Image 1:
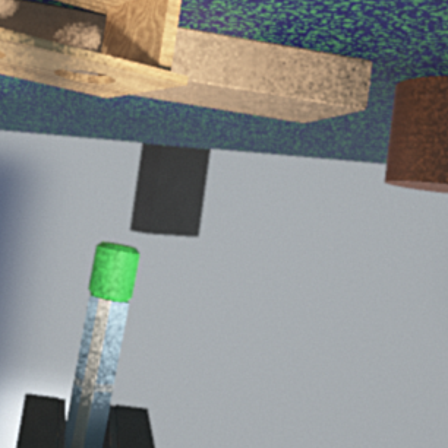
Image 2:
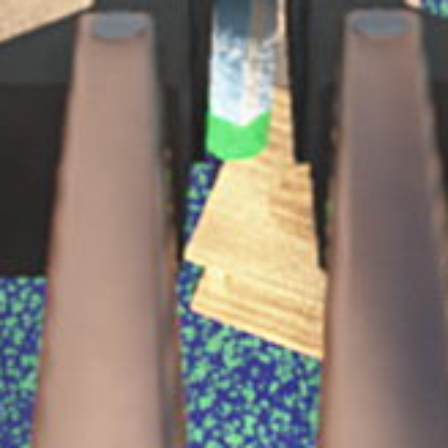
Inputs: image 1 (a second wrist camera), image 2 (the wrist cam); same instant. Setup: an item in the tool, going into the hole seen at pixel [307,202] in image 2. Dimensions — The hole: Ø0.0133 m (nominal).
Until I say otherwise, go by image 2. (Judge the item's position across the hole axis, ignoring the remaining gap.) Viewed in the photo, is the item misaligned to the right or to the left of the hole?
Left
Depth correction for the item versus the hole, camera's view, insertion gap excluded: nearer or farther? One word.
farther
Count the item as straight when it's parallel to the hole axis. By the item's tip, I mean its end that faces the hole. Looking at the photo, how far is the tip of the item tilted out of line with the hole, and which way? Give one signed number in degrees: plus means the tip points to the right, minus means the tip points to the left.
-2°
